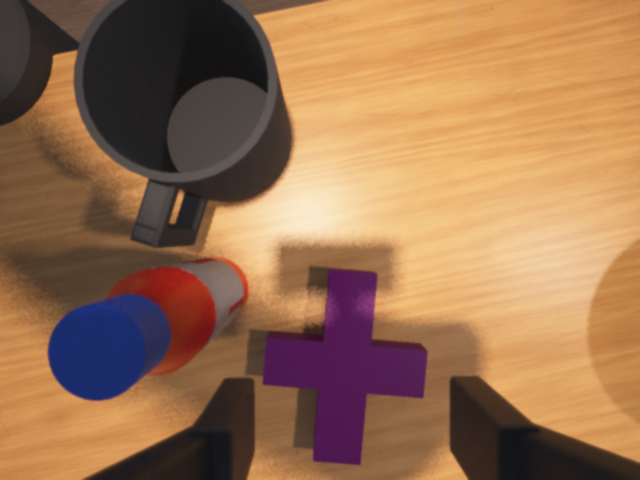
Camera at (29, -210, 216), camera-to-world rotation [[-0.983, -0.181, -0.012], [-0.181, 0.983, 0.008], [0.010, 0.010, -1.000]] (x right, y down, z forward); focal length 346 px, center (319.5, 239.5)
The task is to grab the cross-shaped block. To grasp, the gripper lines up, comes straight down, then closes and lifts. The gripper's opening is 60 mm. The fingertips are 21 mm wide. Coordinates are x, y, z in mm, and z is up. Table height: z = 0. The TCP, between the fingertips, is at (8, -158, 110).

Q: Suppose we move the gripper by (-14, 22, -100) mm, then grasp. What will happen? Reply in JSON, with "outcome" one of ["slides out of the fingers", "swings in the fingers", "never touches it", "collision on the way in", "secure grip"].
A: {"outcome": "collision on the way in"}

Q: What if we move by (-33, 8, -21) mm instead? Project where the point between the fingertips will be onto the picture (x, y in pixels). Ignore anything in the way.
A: (431, 423)

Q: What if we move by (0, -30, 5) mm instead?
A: (372, 323)

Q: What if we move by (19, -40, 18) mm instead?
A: (313, 283)

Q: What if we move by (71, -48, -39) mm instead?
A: (195, 225)
